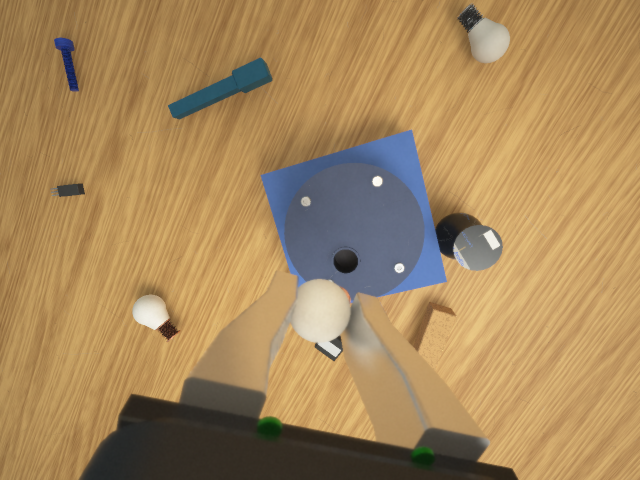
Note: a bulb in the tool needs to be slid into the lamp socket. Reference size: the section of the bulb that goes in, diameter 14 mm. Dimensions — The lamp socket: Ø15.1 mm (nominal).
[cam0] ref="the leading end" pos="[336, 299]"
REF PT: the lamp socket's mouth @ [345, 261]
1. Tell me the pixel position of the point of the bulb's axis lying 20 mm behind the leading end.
[325, 306]
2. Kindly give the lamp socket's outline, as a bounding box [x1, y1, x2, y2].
[333, 249, 358, 273]
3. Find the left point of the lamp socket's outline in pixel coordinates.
[333, 259]
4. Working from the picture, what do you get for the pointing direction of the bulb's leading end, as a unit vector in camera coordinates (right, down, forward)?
[0.28, 0.03, 0.96]
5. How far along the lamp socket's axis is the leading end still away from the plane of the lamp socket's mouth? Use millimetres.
Unclear when looking along the axis: probably 33 to 55 mm. A look from the side would settle it.
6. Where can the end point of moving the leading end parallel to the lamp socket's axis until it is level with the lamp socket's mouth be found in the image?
[342, 272]
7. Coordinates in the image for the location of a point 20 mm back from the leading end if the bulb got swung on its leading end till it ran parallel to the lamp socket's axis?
[333, 317]
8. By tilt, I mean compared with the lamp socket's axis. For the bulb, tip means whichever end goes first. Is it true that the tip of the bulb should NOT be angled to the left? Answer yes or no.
no
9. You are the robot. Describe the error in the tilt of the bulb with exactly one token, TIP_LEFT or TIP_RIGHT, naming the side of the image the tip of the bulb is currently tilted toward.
TIP_RIGHT
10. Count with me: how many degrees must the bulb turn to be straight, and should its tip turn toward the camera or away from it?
11 degrees, toward the camera.
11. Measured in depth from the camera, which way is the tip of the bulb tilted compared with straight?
Away from the camera
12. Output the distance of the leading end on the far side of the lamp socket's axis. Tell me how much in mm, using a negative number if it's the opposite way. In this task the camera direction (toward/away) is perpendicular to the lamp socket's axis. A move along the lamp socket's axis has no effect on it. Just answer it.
7
